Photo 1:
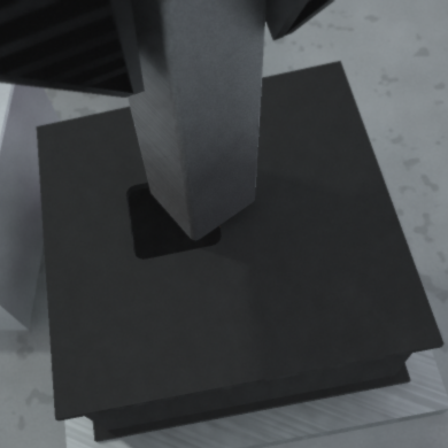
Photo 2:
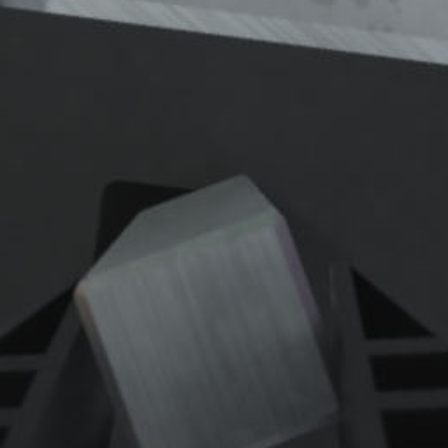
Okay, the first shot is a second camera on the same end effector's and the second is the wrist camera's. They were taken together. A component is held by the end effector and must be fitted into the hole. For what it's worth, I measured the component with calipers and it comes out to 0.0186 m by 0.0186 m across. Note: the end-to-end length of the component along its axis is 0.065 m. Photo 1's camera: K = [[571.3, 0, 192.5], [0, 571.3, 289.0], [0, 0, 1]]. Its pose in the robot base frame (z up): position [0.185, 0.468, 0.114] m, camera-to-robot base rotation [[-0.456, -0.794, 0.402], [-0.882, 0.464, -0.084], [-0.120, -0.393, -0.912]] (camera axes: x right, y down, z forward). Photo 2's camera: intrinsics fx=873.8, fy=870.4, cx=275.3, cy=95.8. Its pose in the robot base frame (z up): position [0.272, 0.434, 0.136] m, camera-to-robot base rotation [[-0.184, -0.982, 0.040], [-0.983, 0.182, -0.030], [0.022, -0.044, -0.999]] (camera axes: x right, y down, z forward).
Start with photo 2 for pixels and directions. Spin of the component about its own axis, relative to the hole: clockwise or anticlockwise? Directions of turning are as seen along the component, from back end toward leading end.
Anticlockwise
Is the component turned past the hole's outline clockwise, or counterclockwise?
counterclockwise
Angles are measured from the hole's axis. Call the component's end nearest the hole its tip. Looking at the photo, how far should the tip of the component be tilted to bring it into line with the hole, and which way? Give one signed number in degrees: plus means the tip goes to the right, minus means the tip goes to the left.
3.1°
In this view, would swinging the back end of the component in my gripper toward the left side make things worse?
No
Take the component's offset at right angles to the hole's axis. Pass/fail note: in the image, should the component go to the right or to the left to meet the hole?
To the left
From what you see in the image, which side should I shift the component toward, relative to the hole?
The left
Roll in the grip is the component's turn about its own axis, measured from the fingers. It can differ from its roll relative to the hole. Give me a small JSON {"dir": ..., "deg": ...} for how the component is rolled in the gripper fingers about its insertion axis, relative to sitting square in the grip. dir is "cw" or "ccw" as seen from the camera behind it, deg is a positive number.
{"dir": "ccw", "deg": 17.5}
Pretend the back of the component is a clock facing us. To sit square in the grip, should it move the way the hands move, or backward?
It should move the way the hands move, 17.5°.
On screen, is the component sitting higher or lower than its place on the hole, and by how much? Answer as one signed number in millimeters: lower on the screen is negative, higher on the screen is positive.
+1 mm
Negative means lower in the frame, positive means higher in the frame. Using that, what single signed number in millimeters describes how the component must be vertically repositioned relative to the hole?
-1 mm
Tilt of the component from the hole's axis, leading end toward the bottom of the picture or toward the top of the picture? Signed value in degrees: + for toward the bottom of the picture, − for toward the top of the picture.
-0.2
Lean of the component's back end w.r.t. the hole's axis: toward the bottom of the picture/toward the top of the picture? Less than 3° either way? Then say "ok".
ok
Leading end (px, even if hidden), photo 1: [202, 196]
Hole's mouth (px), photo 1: [172, 214]
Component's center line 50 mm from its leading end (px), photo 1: [186, 22]
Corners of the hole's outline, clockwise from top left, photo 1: [124, 187], [207, 169], [223, 243], [135, 261]
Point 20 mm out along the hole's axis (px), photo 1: [157, 165]
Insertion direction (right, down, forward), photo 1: [0.12, 0.39, 0.91]
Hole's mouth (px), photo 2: [160, 252]
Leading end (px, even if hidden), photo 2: [211, 248]
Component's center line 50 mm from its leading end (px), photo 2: [213, 314]
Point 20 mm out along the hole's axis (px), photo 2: [144, 272]
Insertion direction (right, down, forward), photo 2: [-0.02, 0.04, 1.00]
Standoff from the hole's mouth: 2 mm
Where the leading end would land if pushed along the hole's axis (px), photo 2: [212, 246]
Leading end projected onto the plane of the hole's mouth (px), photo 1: [203, 200]
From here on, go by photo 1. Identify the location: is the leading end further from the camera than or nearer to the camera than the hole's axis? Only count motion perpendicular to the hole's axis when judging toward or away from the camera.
Further
